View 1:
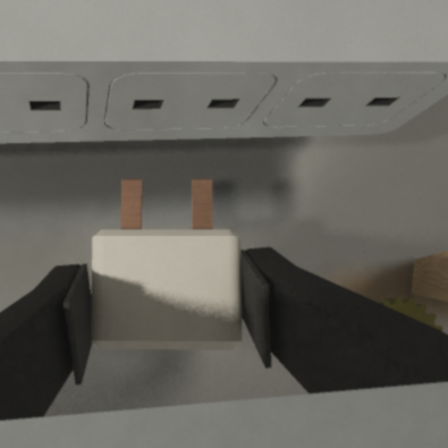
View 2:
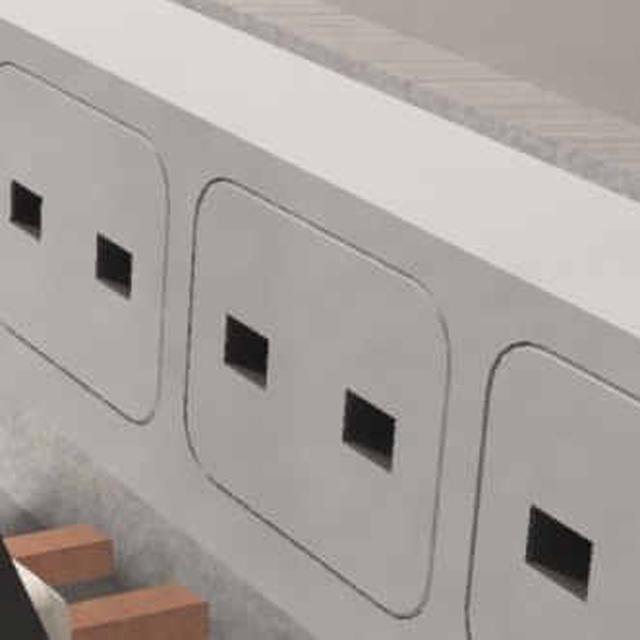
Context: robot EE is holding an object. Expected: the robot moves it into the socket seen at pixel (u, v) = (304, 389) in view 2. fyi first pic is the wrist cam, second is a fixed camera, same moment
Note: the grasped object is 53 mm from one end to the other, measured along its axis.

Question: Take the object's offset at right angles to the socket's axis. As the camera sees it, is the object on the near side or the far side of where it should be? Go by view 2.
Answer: the far side

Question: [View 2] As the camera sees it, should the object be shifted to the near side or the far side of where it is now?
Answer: the near side

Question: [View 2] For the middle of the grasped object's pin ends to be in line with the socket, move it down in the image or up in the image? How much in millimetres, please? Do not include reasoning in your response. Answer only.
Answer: Up, 15.0 mm

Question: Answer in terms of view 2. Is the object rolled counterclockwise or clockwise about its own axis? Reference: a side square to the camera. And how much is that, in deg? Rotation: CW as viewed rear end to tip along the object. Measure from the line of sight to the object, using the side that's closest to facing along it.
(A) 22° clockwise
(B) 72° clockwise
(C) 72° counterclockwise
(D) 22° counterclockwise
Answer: A

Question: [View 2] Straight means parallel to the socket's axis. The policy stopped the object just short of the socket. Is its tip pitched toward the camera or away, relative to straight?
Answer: Its tip is pitched toward the camera.

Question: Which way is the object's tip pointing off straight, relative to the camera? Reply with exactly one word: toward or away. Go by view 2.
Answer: toward

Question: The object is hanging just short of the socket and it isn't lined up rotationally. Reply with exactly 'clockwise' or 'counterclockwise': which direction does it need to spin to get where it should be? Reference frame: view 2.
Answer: clockwise

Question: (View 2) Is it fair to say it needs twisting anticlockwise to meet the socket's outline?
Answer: No

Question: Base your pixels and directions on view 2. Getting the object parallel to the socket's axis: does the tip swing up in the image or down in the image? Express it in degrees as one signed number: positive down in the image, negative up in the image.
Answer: -3

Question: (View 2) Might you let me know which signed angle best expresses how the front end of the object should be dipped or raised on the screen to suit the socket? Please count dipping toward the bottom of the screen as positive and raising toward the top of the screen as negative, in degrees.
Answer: -3°

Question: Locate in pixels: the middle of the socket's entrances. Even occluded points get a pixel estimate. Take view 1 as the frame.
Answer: (185,104)

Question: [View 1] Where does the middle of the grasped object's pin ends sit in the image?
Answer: (166,180)

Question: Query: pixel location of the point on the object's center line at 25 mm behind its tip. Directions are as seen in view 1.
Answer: (166,258)

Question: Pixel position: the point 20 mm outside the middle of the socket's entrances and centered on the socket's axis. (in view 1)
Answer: (192,172)

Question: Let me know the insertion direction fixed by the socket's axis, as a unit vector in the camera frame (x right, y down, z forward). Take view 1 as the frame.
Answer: [-0.09, -0.99, 0.12]

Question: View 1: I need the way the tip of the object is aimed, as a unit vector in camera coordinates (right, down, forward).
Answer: [0.00, -0.99, 0.14]

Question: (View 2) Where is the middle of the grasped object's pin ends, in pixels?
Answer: (147,577)

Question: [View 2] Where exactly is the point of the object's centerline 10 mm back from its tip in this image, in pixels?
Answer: (59,595)

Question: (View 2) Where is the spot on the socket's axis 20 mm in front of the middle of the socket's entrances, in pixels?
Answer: (140,425)

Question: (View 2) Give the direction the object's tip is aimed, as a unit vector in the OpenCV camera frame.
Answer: [0.90, -0.09, 0.43]

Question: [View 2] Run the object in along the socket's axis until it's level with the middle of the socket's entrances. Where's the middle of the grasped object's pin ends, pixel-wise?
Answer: (273,544)

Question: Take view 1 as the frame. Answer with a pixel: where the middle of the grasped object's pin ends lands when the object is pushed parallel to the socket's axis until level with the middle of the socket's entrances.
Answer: (162,131)

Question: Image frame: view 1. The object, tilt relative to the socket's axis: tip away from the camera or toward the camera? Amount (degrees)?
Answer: Away, 1°

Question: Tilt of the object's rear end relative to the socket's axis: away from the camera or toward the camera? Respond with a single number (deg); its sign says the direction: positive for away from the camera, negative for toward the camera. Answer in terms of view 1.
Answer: -1

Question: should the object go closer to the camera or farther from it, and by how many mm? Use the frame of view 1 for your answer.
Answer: closer to the camera, 18.4 mm
